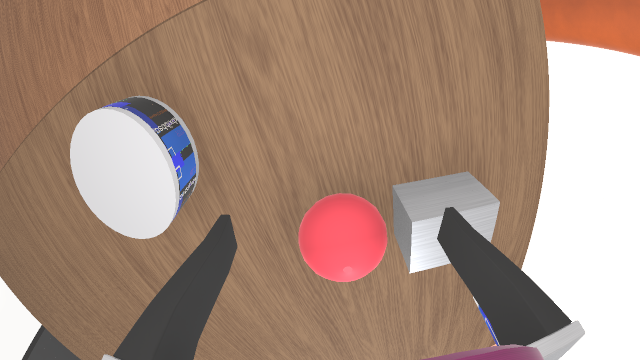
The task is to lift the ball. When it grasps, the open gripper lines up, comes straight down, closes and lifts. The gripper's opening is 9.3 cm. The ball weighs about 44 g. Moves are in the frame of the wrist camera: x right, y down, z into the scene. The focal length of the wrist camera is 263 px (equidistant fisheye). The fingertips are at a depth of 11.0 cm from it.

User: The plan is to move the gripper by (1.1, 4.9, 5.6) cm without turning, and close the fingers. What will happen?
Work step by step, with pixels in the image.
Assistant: Open fingertips: (279, 286) and (414, 278)
Their height above the table: 3.0 cm
Way in: clear.
Between the pads: nothing. They close 0.4 cm to the side of it.
Answer: The fingers miss it, and close on air.
